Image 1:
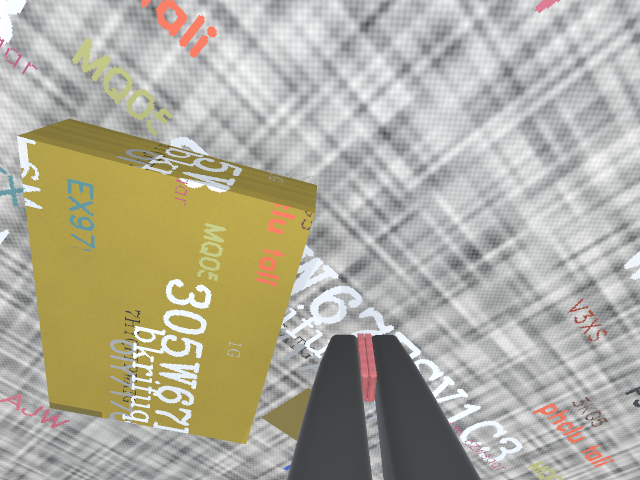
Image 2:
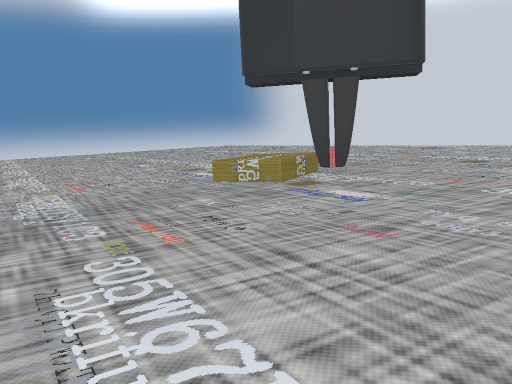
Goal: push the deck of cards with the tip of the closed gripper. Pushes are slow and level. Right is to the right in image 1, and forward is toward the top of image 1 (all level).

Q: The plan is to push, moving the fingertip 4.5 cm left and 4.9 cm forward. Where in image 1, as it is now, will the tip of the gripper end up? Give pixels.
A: (176, 181)

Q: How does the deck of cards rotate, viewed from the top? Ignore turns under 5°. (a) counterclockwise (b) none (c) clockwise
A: a

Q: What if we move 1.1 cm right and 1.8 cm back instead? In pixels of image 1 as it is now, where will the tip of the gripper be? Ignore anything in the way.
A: (396, 388)
